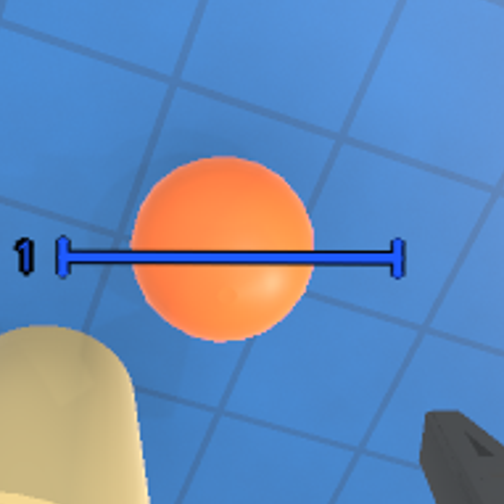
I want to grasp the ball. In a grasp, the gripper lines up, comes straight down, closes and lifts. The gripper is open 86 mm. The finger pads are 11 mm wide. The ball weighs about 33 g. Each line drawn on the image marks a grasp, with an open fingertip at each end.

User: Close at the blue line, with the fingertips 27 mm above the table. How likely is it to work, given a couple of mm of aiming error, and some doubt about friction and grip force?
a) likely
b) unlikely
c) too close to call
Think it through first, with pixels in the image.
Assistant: Open fingertips: (63, 257) and (397, 258)
Way in: clear.
The fingers overlap it by 20 mm from their tips.
Width at the pads: 45 mm
Once gripped, the pads press on it about 10° from head-on.
Weight: about 33 g
Center of mass: (222, 246), 1 mm horizontally from the middle of where it's gripped
The pads can hold that.
Answer: a
